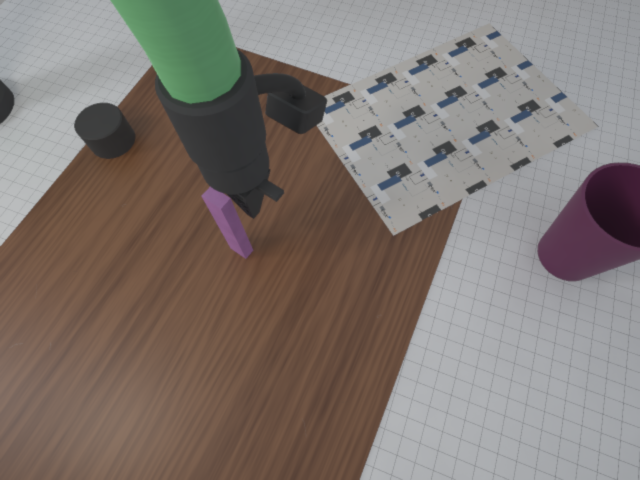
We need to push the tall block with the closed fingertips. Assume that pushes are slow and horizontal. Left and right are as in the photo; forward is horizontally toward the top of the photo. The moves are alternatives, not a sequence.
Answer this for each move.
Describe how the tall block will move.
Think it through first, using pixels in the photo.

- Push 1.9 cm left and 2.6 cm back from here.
Center of mass: (230, 226)
Path: (253, 213) to (232, 237)
The push is 4.1 cm up, and the edge of the base is 0.6 cm past the center of mass.
Tipping takes table friction over about 0.1, and most tables have more.
Answer: It starts to tip over.

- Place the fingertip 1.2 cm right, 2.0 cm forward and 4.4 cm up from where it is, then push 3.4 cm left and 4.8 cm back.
Center of mass: (230, 226)
Path: (259, 172) to (217, 218)
The push is 8.5 cm up, and the edge of the base is 0.6 cm past the center of mass.
Tipping takes table friction over about 0.1, and most tables have more.
Answer: It starts to tip over.
